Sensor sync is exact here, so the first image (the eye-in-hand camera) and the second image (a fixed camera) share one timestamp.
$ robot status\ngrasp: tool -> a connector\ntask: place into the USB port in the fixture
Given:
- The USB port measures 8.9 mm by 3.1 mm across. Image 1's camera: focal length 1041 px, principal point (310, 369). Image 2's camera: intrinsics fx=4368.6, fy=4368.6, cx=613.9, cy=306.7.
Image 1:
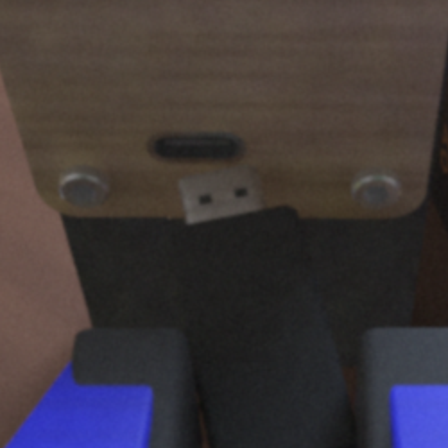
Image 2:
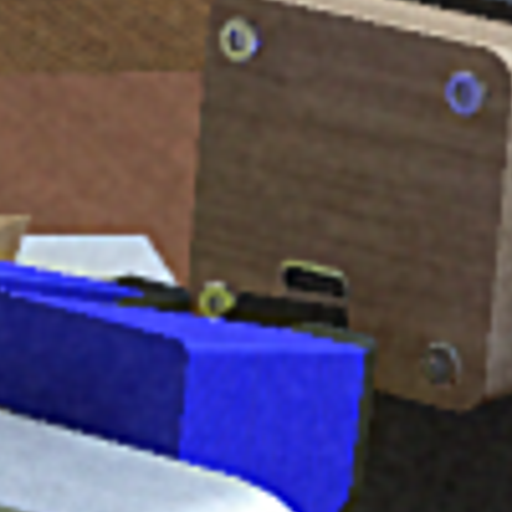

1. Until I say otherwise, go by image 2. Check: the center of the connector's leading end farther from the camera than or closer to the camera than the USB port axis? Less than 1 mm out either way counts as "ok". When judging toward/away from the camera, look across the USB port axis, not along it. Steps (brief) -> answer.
Image 2: tip at (315, 301), USB port at (314, 283)
Image 1: tip at (217, 175), USB port at (196, 147)
Let g be the gap along the axis, d the offset away from image 2's camera, and s the offset downward in image 2
s ≈ 2.0 mm
In image 2 it looks 0.5 mm out along the axis: 0.59 g + 0.81 d = 0.5
In image 1 it looks 2.4 mm across the axis (right is positive): -0.8 d + 0.59 s = 2.4
Solving: g = 2.9 mm, d = -1.5 mm
So: closer

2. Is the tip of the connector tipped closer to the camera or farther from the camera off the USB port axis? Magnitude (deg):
8 degrees farther

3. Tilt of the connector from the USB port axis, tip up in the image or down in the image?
up

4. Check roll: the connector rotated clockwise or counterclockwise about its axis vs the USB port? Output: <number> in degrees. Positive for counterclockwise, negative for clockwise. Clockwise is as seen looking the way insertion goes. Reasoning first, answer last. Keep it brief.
Across its tip, its midline runs from (282, 296) to (348, 306)
Matched to the USB port, that would run from (282, 296) to (348, 306)
So it's rolled about 0°
So: 0
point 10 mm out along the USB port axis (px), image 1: (190, 221)
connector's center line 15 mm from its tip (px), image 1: (248, 303)
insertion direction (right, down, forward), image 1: [0.00, -0.84, 0.55]
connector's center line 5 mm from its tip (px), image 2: (300, 319)
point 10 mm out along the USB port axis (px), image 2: (265, 299)
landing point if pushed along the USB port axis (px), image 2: (329, 297)
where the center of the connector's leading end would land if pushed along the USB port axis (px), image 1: (218, 155)
